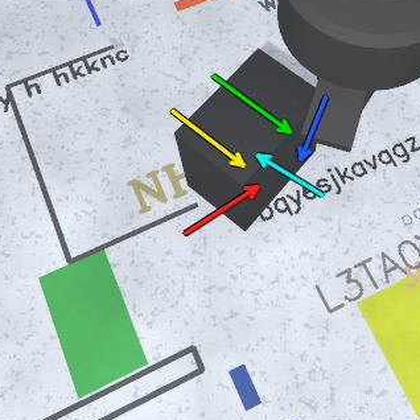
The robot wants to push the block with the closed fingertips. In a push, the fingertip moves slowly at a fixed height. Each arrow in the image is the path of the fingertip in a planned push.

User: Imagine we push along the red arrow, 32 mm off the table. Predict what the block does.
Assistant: It slides, and turns counterclockwise by about 30° (seen from above).
